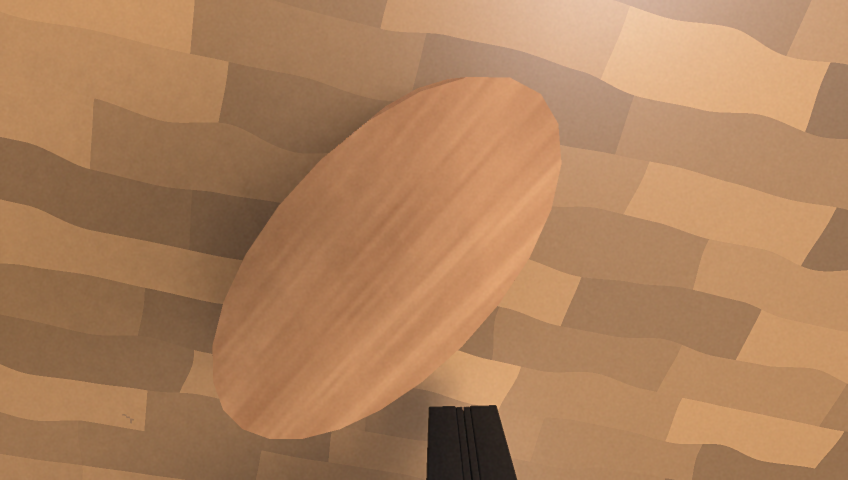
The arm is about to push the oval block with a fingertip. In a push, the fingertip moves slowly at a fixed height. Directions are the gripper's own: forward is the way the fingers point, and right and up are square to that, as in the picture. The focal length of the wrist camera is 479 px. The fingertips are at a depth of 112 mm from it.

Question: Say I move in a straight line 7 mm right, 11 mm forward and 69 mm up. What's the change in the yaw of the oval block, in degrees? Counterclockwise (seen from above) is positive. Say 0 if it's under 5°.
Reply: 25
